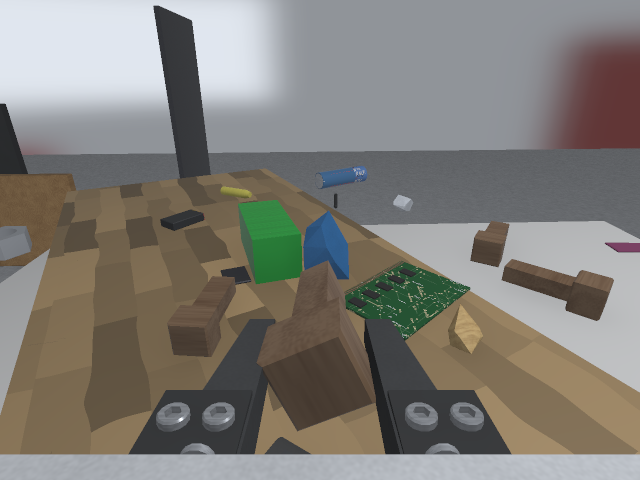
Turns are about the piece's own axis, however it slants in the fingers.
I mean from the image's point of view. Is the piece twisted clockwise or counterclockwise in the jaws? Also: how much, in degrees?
25° counterclockwise

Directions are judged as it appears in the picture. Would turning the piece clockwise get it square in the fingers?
yes
